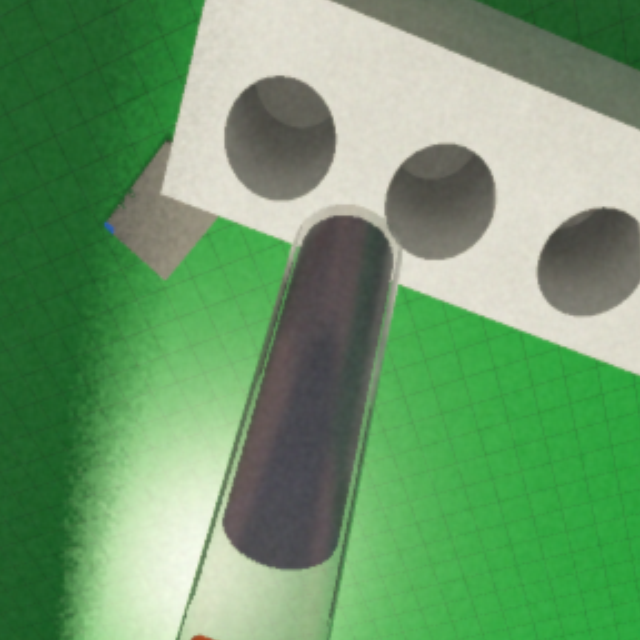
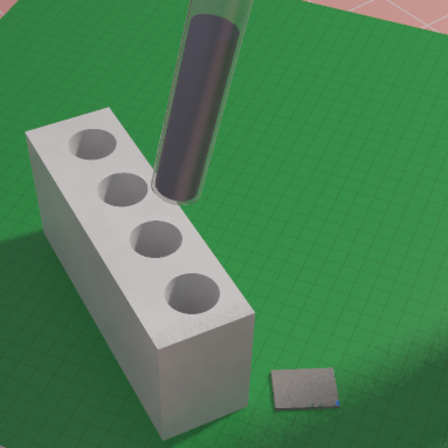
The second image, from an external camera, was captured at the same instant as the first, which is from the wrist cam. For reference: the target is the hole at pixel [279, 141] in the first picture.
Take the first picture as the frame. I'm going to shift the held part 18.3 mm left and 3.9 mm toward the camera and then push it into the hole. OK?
No. Tilt the held part's back end 2° right and 14° toward the camera, pivoting on its tip. Then make that move, and guide it straight in.
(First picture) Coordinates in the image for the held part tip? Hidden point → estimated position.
(347, 254)
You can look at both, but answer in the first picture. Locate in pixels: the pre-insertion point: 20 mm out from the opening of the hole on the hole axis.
(270, 170)
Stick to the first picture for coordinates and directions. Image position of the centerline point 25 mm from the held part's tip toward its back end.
(326, 339)
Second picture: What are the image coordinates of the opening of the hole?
(192, 293)
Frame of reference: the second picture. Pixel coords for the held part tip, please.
(175, 190)
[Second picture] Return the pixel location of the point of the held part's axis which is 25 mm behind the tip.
(188, 138)
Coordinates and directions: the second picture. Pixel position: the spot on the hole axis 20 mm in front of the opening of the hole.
(191, 260)
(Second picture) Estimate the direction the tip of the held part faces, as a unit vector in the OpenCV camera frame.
[-0.23, 0.64, 0.74]
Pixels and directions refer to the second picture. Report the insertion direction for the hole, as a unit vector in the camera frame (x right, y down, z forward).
[-0.01, 0.57, 0.82]
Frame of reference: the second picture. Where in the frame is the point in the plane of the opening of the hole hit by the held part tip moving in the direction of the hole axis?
(177, 264)
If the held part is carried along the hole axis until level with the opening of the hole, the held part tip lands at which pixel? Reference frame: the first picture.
(356, 180)
